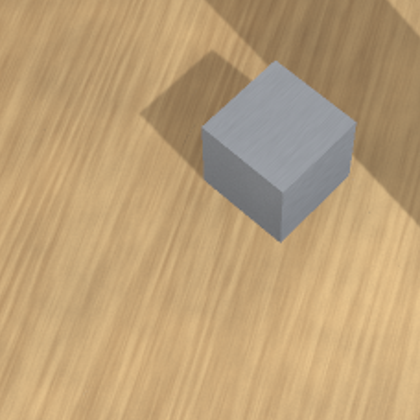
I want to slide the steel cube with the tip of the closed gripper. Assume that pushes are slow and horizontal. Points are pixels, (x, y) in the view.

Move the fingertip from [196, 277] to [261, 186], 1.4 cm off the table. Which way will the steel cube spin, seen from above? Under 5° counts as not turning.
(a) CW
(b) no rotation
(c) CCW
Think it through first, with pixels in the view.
In the view, it goes mostly up.
The center of mass is at [277, 152]. Projected to the push's height, it's at [277, 162].
The push's line passes through the center of mass.
Pushing up, through the center of mass, slides it with almost no turn.
Answer: b
